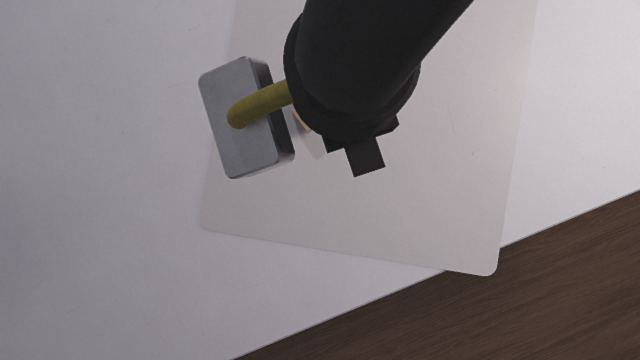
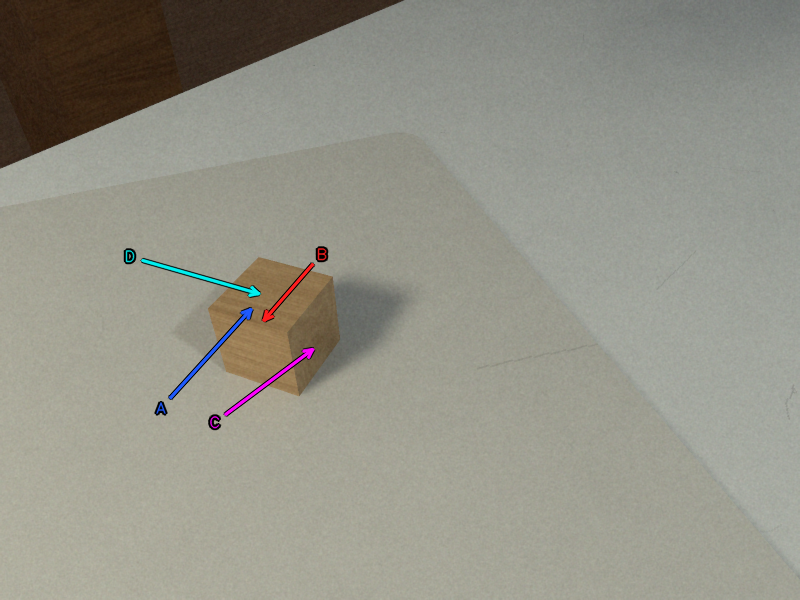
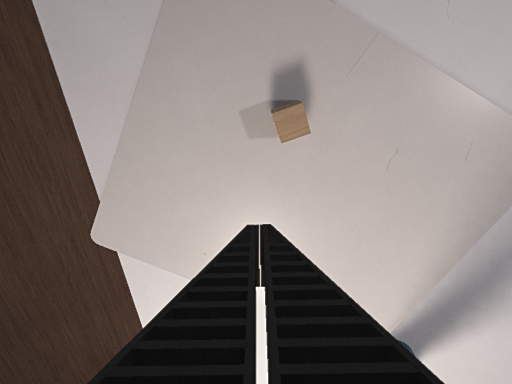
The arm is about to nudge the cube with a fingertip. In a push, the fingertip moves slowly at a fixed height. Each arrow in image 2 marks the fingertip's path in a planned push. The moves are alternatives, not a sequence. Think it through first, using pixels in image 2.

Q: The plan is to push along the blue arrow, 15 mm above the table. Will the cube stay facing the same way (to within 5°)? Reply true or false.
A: Center of mass: (278, 325)
Path: (170, 397) to (250, 309)
Looking along the push, its line passes 11 mm left of the center of mass.
Pushing on the left turns it clockwise.
Answer: false

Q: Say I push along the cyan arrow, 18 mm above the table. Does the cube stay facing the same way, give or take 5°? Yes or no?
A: Center of mass: (278, 325)
Path: (142, 260) to (258, 293)
Looking along the push, its line passes 6 mm left of the center of mass.
Pushing on the left turns it clockwise.
Answer: No
